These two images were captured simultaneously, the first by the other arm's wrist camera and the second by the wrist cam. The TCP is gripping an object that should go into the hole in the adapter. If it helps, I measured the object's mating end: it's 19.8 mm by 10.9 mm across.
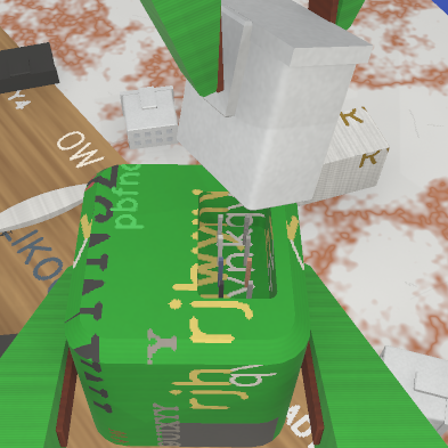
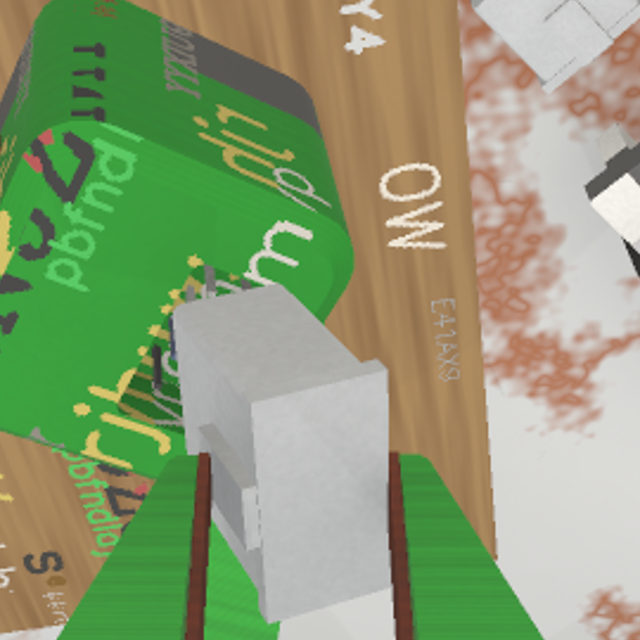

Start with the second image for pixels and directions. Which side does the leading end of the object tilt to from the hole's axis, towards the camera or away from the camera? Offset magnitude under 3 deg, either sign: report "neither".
away

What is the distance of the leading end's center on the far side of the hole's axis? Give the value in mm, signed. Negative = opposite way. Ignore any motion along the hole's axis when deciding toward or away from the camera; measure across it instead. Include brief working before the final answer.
The second image: leading end at (236, 389), hole at (203, 357)
The first image: leading end at (241, 168), hole at (235, 241)
Let g be the gap along the axis, d the offset away from the second image's camera, and s the offset to the right in the second image
s ≈ 2.8 mm
In the second image it looks 3.2 mm out along the axis: 0.6 g + 0.8 d - 0.01 s = 3.2
In the first image it looks 10.1 mm out along the axis: 0.63 g - 0.62 d + 0.47 s = 10.1
Solving: g = 10.3 mm, d = -3.7 mm
Final answer: -3.7

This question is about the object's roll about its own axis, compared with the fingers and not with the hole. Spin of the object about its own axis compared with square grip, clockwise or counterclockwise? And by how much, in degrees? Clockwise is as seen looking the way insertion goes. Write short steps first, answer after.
Across its leading end, its midline runs from (180, 402) to (290, 376)
Square in the fingers, that would run from (180, 399) to (290, 378)
So it's rolled about 3° counterclockwise
Final answer: 3 deg counterclockwise

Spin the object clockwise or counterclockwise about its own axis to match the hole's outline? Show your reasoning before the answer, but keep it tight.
Across its leading end, its midline runs from (180, 402) to (290, 376)
Matched to the hole, that would run from (185, 375) to (284, 402)
So it's rolled about 29° counterclockwise
Final answer: clockwise

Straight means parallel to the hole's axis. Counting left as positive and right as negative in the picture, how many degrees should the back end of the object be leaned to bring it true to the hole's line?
17°

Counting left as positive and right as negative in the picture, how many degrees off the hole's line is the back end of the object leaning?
-17°
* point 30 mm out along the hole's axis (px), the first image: (249, 70)
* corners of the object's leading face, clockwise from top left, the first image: (173, 139), (235, 132), (315, 200), (248, 213)
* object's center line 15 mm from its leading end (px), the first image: (266, 62)
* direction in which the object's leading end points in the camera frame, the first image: [-0.16, 0.78, 0.61]
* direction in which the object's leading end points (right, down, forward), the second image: [-0.37, -0.47, 0.80]
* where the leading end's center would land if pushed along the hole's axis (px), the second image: (227, 324)
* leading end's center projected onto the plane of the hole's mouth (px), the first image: (237, 217)
